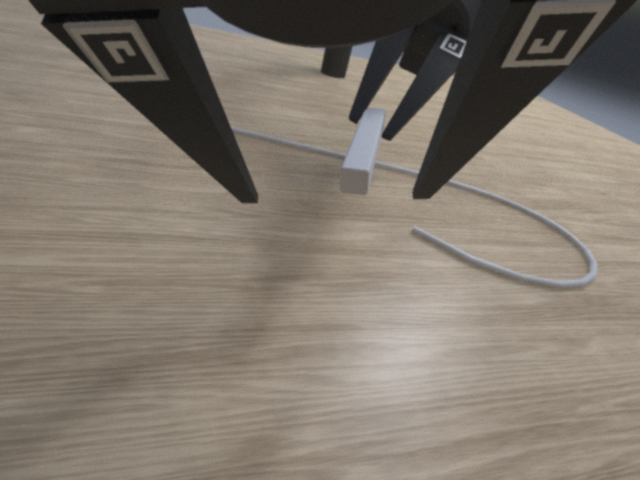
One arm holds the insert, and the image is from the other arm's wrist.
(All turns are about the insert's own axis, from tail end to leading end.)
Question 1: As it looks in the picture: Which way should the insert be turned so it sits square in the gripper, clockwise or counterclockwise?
clockwise
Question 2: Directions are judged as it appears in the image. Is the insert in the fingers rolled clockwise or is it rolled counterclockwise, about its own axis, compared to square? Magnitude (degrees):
19 deg counterclockwise
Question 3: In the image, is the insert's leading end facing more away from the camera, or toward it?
toward
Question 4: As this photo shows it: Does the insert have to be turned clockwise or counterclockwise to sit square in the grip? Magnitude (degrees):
19 deg clockwise
